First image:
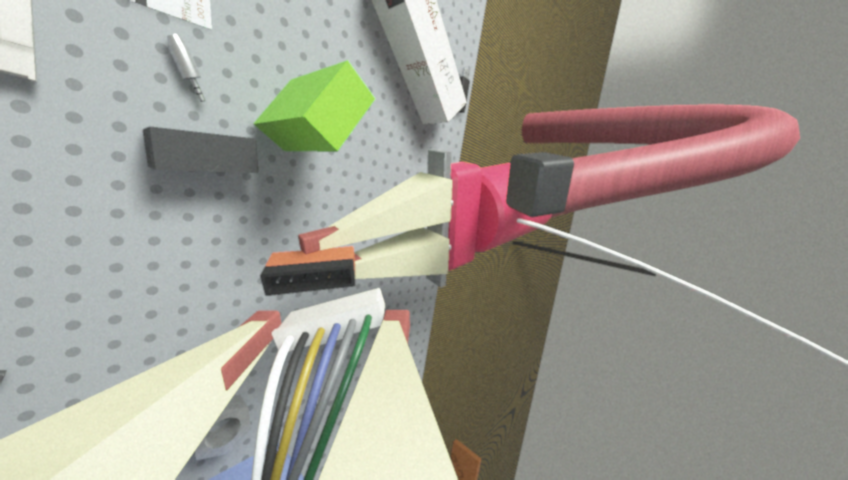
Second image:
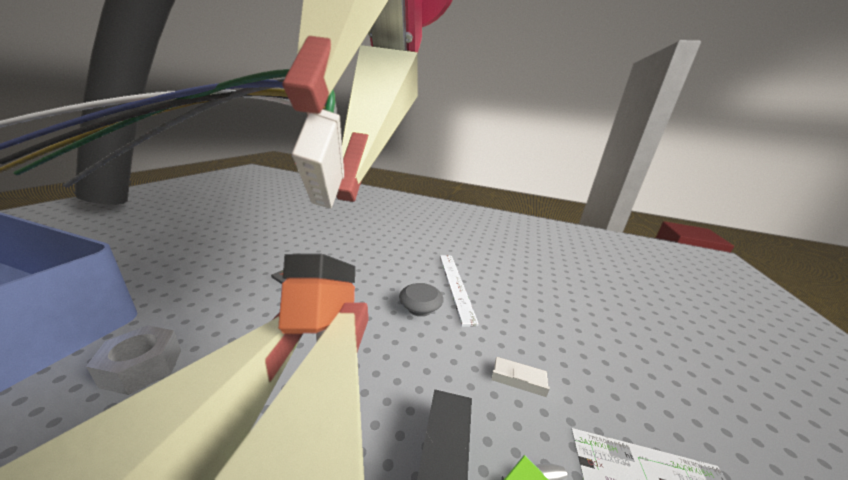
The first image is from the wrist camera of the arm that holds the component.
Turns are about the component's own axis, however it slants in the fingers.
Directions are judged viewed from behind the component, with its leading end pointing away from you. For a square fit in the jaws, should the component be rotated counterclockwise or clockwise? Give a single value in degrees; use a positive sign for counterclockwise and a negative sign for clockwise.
-13
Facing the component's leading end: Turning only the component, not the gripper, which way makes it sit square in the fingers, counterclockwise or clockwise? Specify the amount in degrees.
Counterclockwise, 13°
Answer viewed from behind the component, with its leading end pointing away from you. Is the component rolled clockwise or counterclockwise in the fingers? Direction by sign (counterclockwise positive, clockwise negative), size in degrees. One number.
13
